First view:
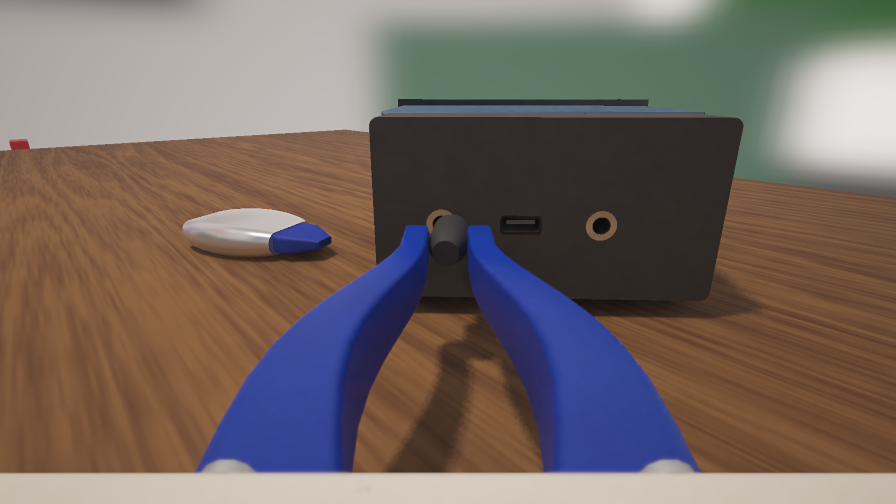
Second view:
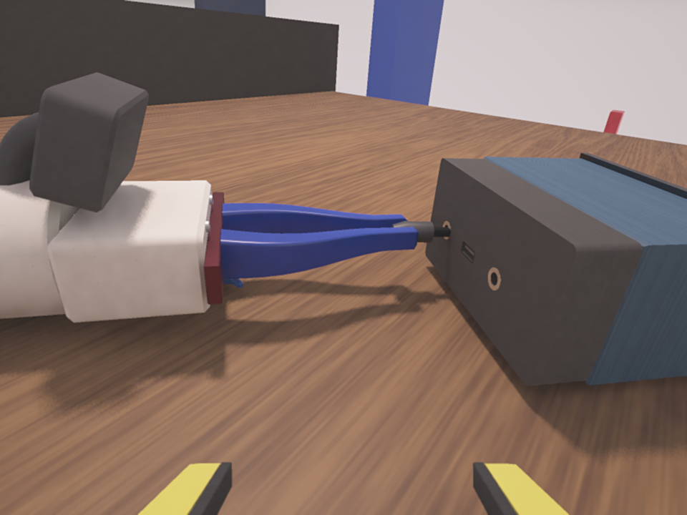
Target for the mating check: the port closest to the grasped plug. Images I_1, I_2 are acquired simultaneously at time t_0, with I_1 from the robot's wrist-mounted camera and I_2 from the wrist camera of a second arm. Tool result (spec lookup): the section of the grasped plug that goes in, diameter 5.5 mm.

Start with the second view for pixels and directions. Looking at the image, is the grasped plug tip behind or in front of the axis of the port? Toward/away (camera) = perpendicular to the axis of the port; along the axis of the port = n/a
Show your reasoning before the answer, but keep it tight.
The second view: tip at (449, 232), port at (446, 230)
The first view: tip at (453, 222), port at (441, 224)
Let g be the gap along the axis, d the offset away from the second view's camera, and s the offset downward in the second view
s ≈ 1.2 mm
In the second view it looks -1.5 mm out along the axis: 0.91 g + 0.42 d = -1.5
In the first view it looks 4.1 mm across the axis (right is positive): -0.82 d + 0.57 s = 4.1
Solving: g = 0.3 mm, d = -4.2 mm
Answer: In front

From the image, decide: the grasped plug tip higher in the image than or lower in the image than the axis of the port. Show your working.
Tip at (449, 232), port at (446, 230)
Gap along the axis ≈ 0.2 mm
Pushed straight in, it lands at (449, 232)
Its miss has a component of 2.2 px toward the bottom of the picture
Scale that way ≈ 1.81 px/mm
Offset = 2.2 / 1.81 = 1.2 mm
Answer: Lower

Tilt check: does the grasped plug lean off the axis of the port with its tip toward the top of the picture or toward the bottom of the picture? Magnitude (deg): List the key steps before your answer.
Tip at (449, 232)
10 mm back along its center line: (431, 232)
If it were straight, that would be at (432, 232)
The difference has a component of 0.5 px toward the top of the picture
At about 1.84 px/mm, that's 0.5 / 1.84 = 0.3 mm
Its back end leans asin(0.3 / 10) = 2° that way, so its tip points toward the bottom of the picture
Answer: 2° down

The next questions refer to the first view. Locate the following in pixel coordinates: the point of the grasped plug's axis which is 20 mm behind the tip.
(449, 240)

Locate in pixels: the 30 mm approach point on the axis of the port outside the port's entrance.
(435, 253)

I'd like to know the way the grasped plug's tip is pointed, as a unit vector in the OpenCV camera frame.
[0.08, -0.32, 0.94]

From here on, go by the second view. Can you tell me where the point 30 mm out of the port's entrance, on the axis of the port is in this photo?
(395, 231)

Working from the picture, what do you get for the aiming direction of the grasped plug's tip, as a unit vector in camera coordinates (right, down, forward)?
[0.99, 0.00, 0.16]

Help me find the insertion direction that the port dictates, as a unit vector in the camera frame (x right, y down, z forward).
[0.98, -0.03, 0.19]

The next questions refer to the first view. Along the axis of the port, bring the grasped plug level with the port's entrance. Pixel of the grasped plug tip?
(453, 222)

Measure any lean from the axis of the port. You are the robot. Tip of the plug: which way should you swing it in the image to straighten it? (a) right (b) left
b

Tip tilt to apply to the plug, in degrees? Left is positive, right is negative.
+3°
